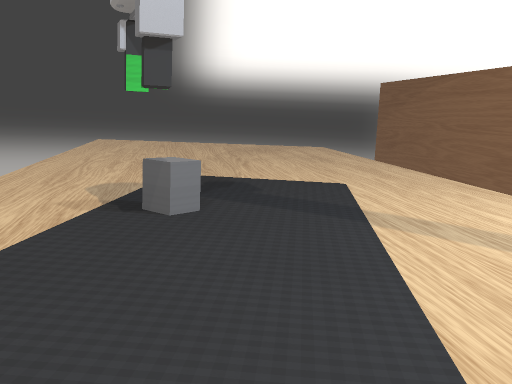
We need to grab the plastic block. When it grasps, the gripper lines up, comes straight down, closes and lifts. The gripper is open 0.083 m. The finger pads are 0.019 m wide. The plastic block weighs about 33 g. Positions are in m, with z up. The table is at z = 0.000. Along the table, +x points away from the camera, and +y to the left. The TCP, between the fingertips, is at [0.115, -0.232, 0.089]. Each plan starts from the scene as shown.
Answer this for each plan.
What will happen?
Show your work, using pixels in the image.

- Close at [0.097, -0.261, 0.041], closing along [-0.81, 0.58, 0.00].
Open fingertips: [135, 159] and [214, 154]
Their height above the table: 0.041 m
Way in: clear.
Between the pads: nothing. They close 0.002 m short of it.
Answer: The fingers miss it, and close on air.

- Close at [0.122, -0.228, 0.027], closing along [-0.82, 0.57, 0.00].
Open fingertips: [99, 173] and [178, 167]
Their height above the table: 0.027 m
Way in: clear.
Between the pads: nothing. They close 0.010 m to the side of it.
Answer: The fingers miss it, and close on air.

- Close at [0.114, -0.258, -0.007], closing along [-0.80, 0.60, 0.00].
Open fingertips: [135, 223] and [211, 209]
Their height above the table: -0.007 m
Way in: a finger hits the table at [143, 215].
Answer: A finger hits the table on the way in.

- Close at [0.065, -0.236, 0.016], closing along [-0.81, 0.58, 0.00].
Open fingertips: [84, 201] and [177, 189]
Their height above the table: 0.016 m
Way in: a finger hits the plastic block at [169, 158].
Answer: A finger hits the plastic block on the way in.

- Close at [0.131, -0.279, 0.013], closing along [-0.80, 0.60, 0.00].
Open fingertips: [169, 193] and [237, 184]
Their height above the table: 0.013 m
Way in: a finger hits the plastic block at [178, 160].
Answer: A finger hits the plastic block on the way in.
